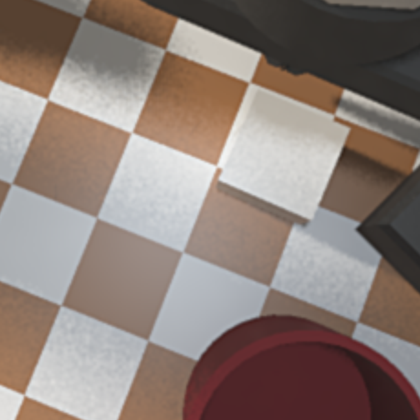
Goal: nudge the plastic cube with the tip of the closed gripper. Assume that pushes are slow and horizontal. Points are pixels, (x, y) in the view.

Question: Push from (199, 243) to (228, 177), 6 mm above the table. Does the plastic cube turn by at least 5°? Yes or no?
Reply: Yes
